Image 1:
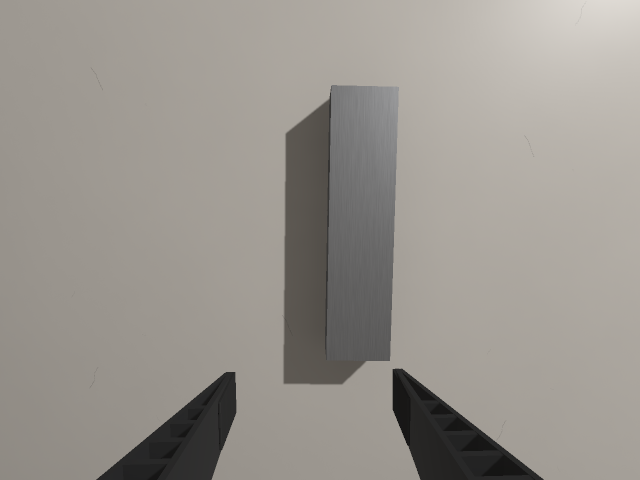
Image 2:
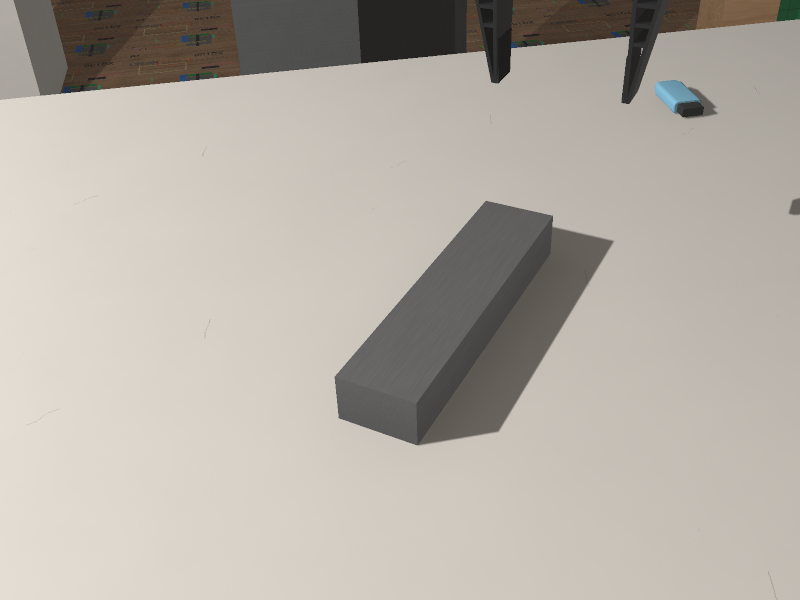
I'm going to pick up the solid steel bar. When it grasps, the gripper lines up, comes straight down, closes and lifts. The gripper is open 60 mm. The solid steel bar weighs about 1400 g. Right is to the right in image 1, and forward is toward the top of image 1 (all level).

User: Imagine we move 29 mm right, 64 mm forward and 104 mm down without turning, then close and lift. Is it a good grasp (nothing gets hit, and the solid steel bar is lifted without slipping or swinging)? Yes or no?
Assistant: Yes
